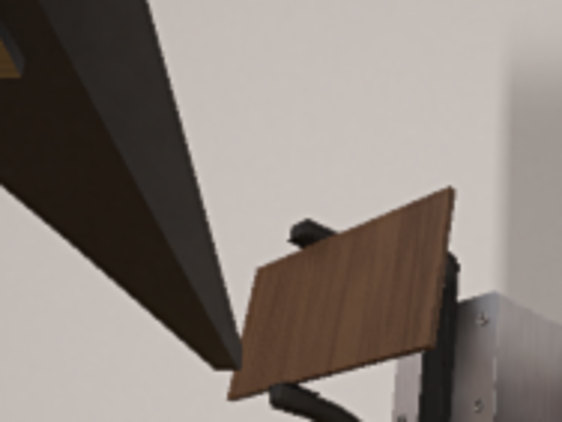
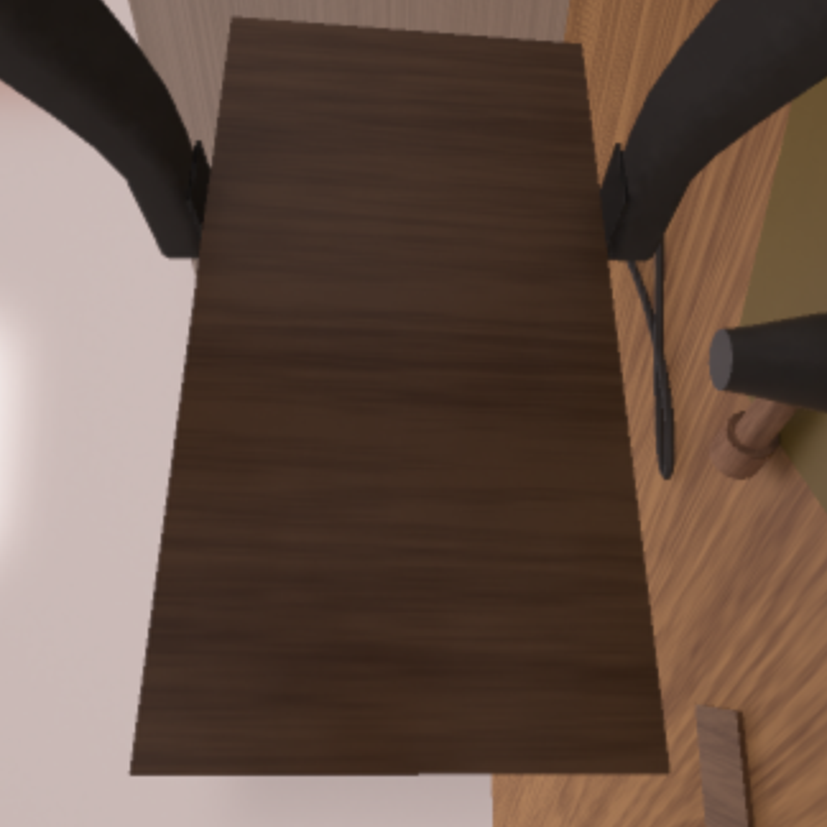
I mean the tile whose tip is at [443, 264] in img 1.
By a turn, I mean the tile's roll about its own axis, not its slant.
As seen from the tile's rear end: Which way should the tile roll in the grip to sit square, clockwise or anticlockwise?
clockwise

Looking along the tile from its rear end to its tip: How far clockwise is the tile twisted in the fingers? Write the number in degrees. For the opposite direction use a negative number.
-5

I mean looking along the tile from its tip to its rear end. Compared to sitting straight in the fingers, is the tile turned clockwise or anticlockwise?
clockwise

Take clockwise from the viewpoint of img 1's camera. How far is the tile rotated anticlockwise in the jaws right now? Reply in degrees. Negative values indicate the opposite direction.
-5
